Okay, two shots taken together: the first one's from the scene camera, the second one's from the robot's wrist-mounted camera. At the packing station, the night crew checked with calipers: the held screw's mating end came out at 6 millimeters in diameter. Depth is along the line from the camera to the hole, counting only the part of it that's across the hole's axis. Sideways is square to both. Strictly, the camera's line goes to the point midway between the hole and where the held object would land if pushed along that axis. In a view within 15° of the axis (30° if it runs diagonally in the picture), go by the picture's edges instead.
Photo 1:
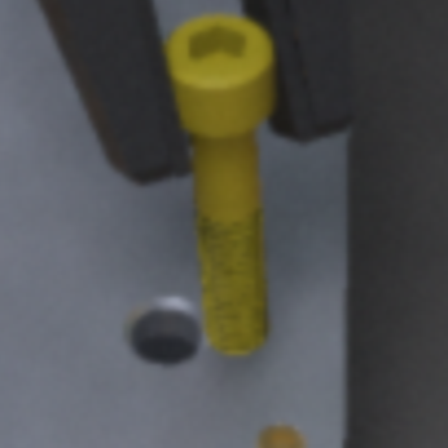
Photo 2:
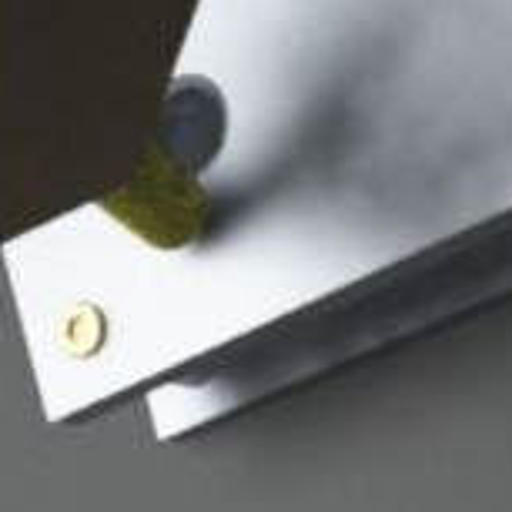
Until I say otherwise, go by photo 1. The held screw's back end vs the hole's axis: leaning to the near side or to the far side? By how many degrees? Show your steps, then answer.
Tip at [237, 332]
30 mm back along its center line: [219, 79]
If it were straight, that would be at [248, 104]
The difference has a component of 26.0 px to the far side
At about 8.89 px/mm, that's 26.0 / 8.89 = 2.9 mm
Its back end leans asin(2.9 / 30) = 6° that way, so its tip points to the near side
Answer: far side, 6°
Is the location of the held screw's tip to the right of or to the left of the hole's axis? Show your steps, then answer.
Tip at [237, 332], hole at [166, 331]
Gap along the axis ≈ 2.3 mm
Pushed straight in, it lands at [236, 348]
Its miss has a component of 70.8 px right
Scale that way ≈ 10.98 px/mm
Offset = 70.8 / 10.98 = 6.4 mm
Answer: right
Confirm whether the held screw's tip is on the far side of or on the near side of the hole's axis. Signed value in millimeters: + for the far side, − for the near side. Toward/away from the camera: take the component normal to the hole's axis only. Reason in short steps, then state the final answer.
Photo 1: tip at [237, 332], hole at [166, 331]
Photo 2: tip at [173, 213], hole at [182, 129]
Let g be the gap along the axis, d the offset away from photo 1's camera, and s the offset to the right in photo 1
s ≈ 6.4 mm
In photo 1 it looks 0.0 mm out along the axis: 0.62 g + 0.79 d - 0.02 s = 0.0
In photo 2 it looks -2.2 mm out along the axis: 0.53 g - 0.53 d - 0.66 s = -2.2
Solving: g = 2.2 mm, d = -1.6 mm
Answer: -1.6
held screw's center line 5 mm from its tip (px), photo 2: [145, 190]
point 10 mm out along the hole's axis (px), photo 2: [116, 92]
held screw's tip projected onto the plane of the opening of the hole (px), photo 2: [187, 219]
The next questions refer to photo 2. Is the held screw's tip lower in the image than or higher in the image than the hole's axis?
lower
